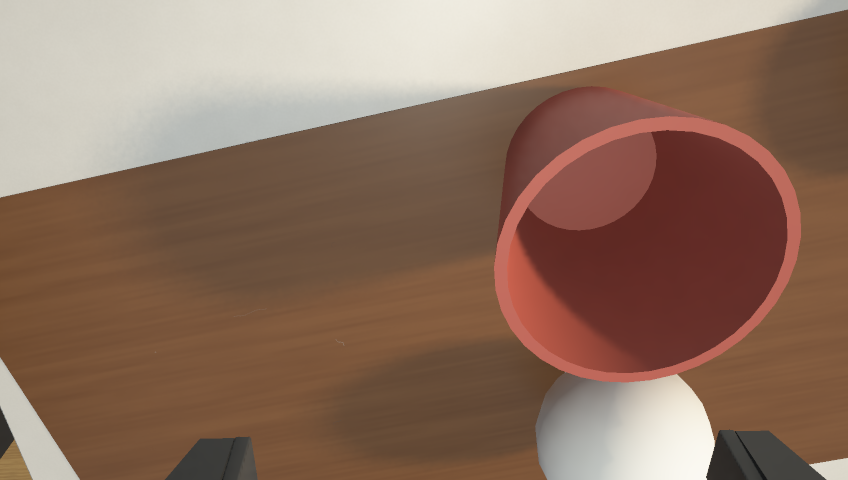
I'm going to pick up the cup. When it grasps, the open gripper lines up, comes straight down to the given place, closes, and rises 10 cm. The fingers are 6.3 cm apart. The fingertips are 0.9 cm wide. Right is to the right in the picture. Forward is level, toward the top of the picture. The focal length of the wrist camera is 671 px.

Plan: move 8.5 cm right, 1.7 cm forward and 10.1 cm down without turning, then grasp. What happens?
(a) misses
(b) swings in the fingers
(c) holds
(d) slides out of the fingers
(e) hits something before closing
e
